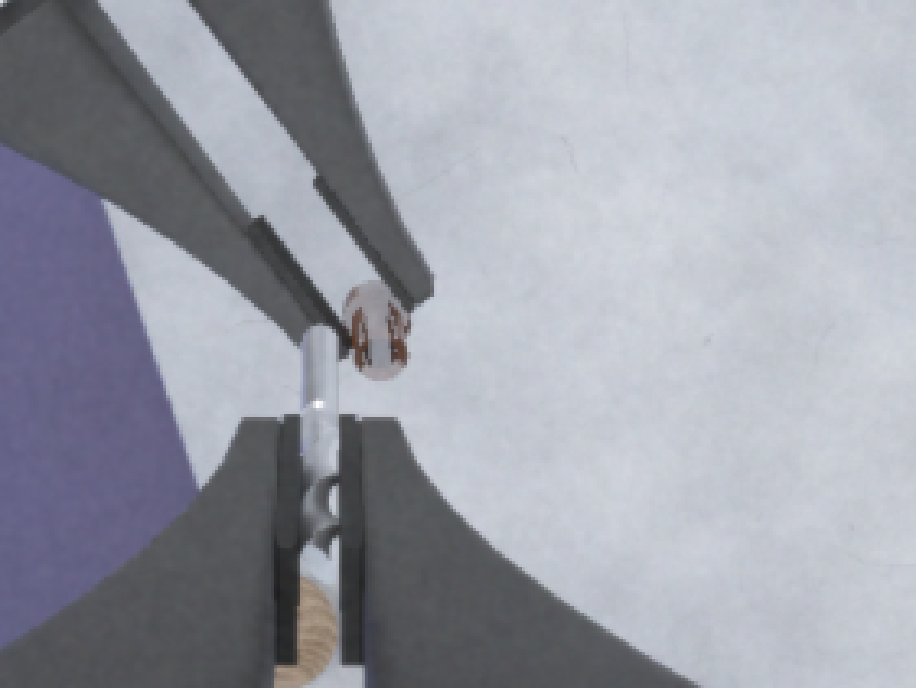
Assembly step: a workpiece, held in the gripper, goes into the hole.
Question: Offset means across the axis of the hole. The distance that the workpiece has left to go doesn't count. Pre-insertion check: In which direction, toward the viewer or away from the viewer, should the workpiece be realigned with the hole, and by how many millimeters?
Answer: Away from the viewer, 20.2 mm

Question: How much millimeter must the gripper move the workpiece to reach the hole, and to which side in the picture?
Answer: 8.6 mm to the right
